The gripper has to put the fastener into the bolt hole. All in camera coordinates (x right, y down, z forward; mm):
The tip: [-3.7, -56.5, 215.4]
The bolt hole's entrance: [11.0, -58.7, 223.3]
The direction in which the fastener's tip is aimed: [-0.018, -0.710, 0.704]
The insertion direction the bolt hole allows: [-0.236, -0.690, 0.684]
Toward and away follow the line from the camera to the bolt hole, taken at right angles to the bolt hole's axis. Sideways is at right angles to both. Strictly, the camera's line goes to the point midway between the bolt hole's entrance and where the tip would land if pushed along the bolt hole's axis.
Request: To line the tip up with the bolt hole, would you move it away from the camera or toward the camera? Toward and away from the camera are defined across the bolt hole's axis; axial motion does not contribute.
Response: away

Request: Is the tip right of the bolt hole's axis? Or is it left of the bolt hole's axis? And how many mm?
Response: left, 13.1 mm

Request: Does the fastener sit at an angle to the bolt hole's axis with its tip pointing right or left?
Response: right
